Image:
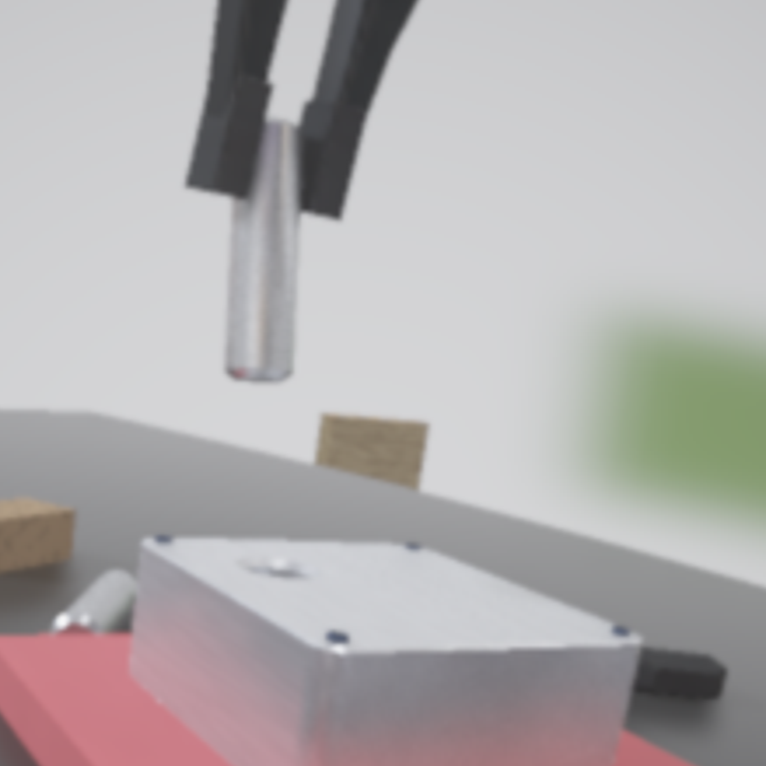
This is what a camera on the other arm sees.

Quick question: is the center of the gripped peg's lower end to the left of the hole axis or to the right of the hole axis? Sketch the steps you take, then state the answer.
Lower end at (258, 380), hole at (279, 568)
Gap along the axis ≈ 40.7 mm
Pushed straight in, it lands at (236, 548)
Its miss has a component of 45.8 px to the left
Scale that way ≈ 4.28 px/mm
Offset = 45.8 / 4.28 = 10.7 mm
=> Left

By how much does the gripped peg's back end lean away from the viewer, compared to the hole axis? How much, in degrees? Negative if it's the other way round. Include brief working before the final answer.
If it were straight, the gripped peg would be seen about 88° from end-on
It's seen about 95° from end-on
Its back end leans 95 - 88 = 7° away from the viewer, so its lower end points toward the viewer
=> 7

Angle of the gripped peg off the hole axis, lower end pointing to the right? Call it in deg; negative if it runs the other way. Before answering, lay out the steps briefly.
Lower end at (258, 380)
50 mm back along its center line: (267, 176)
If it were straight, that would be at (288, 172)
The difference has a component of 20.5 px to the left
At about 4.24 px/mm, that's 20.5 / 4.24 = 4.8 mm
Its back end leans asin(4.8 / 50) = 6° that way, so its lower end points to the right
=> 6
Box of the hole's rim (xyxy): [243, 559, 316, 577]
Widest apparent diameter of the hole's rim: 74 px
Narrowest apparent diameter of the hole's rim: 15 px
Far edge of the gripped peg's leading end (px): (258, 382)
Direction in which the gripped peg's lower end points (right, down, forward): [-0.04, 0.99, 0.14]
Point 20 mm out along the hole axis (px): (291, 481)
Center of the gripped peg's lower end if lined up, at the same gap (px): (304, 389)
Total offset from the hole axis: 20.1 mm
